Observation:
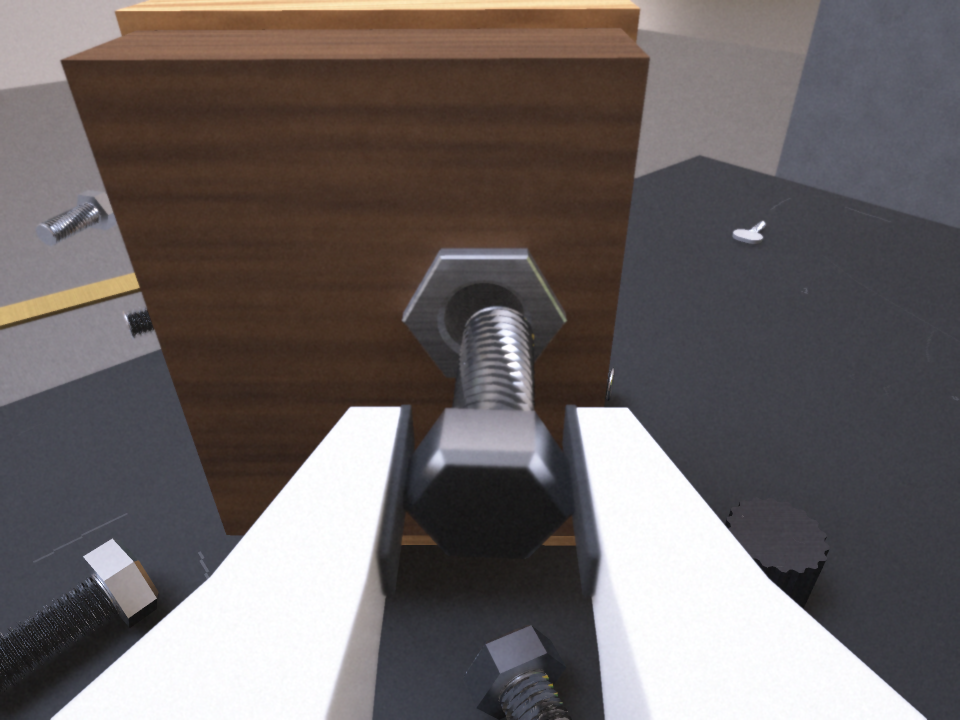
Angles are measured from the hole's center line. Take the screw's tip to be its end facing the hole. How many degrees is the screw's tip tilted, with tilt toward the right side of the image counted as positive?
3°

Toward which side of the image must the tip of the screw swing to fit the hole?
Left

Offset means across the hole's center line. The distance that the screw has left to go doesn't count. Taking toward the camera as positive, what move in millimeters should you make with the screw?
2.2 mm

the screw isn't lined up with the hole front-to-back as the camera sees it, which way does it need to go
forward, toward the camera

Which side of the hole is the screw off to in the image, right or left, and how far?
Right, 2.3 mm

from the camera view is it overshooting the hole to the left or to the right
to the right
